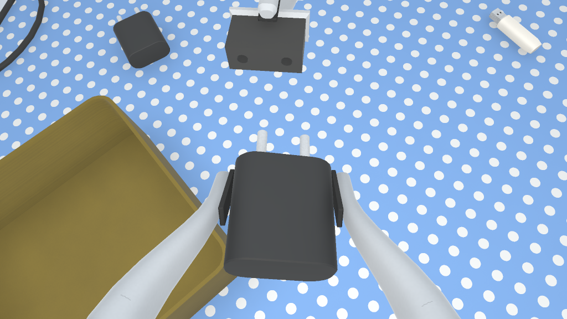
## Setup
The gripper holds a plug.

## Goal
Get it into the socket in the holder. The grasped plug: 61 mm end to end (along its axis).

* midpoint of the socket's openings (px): x=264, y=60
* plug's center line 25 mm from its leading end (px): x=282, y=182
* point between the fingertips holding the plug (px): x=282, y=177
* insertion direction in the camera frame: [0.10, -0.88, 0.46]
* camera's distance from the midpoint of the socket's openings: 15.7 cm
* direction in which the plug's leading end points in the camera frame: [0.02, -0.83, 0.56]
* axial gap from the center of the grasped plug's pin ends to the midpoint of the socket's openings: 23.3 mm
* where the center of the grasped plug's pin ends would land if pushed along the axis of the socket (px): x=288, y=92

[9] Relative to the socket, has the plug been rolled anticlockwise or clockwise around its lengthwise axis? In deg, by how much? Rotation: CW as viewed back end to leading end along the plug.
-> clockwise, 9°

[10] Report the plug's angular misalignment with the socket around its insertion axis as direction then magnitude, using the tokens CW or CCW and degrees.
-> CW 9

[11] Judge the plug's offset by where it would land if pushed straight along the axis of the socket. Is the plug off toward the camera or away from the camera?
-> away from the camera

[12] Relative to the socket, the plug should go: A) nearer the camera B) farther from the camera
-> A

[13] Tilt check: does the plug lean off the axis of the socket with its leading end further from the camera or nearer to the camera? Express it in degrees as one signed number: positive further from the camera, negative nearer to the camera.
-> 7

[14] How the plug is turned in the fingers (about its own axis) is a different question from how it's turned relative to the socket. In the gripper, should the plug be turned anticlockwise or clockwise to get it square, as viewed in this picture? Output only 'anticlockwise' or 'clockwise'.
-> anticlockwise

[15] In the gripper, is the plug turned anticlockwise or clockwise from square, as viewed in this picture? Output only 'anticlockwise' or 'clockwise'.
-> clockwise

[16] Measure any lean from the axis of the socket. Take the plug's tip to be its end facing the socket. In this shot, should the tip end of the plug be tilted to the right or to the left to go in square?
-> It should be tilted to the right.

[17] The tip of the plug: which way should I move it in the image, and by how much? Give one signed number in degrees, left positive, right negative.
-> -4°
